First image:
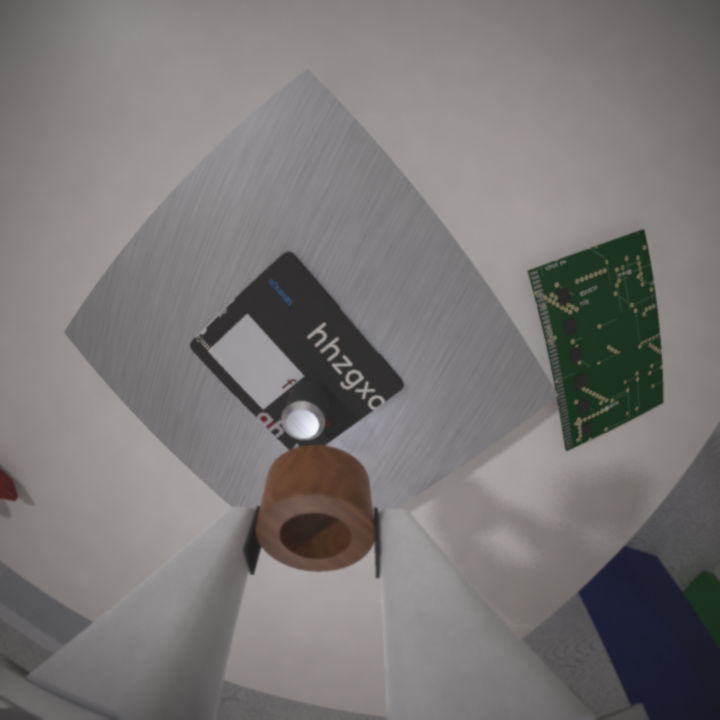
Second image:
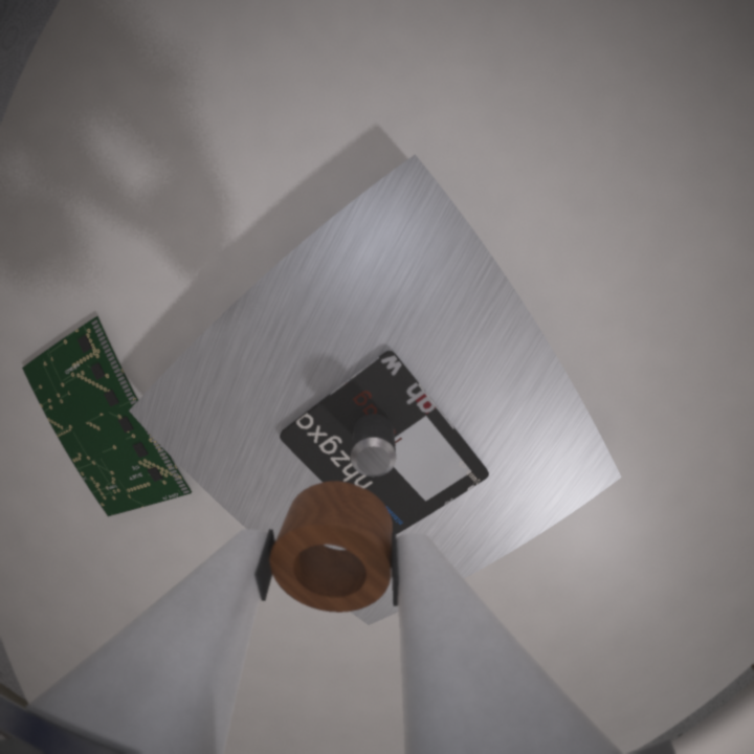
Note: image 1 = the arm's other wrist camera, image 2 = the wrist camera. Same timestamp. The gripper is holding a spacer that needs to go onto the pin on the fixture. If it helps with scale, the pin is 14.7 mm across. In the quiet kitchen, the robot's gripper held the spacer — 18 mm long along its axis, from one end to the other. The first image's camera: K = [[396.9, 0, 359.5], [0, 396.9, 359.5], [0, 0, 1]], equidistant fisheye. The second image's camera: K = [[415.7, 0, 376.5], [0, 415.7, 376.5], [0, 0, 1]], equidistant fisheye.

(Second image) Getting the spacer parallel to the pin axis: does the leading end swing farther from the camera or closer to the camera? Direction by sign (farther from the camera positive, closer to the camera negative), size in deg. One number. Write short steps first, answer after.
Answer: Leading end at [339, 525]
10 mm back along its center line: [334, 550]
If it were straight, that would be at [336, 552]
The difference has a component of 1.9 px closer to the camera
At about 3.05 px/mm, that's 1.9 / 3.05 = 0.6 mm
Its back end leans asin(0.6 / 10) = 3° that way, so its leading end points farther from the camera
So: -3
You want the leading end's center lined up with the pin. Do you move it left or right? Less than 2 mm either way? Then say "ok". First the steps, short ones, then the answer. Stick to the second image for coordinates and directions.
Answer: Leading end at [339, 525], pin at [373, 461]
Gap along the axis ≈ 32.4 mm
Pushed straight on, it lands at [347, 459]
Its miss has a component of 26.0 px left
Scale that way ≈ 3.17 px/mm
Offset = 26.0 / 3.17 = 8.2 mm
So: Right
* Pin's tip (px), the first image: [302, 424]
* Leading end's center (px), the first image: [318, 485]
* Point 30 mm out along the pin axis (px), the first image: [287, 478]
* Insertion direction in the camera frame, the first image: [0.00, -0.34, 0.94]
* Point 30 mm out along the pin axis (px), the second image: [372, 521]
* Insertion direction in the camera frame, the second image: [0.00, -0.34, 0.94]
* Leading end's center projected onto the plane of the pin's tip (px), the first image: [327, 424]
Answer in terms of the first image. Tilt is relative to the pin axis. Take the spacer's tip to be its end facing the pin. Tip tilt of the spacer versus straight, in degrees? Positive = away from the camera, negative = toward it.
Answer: -3°
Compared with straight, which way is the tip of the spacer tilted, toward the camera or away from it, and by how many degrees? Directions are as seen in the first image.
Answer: Toward the camera, 3°
